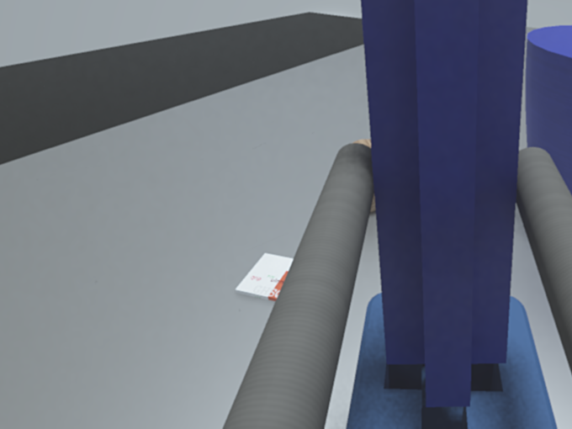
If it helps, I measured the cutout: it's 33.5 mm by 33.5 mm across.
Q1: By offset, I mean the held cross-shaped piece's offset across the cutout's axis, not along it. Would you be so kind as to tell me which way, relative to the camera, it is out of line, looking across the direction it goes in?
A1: Toward the camera
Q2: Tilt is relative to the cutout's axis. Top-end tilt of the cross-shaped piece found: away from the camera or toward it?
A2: The top end is tilted 5° away from the camera.
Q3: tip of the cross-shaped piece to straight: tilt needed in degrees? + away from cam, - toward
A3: +5°
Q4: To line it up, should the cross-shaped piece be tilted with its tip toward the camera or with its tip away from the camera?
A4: Tilt it 5° with its tip away from the camera.
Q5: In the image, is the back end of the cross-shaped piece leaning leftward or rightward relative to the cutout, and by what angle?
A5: Leftward, 3°
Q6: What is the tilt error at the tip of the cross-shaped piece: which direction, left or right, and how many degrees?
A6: Right, 3°
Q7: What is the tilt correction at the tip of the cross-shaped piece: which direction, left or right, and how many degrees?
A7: Left, 3°
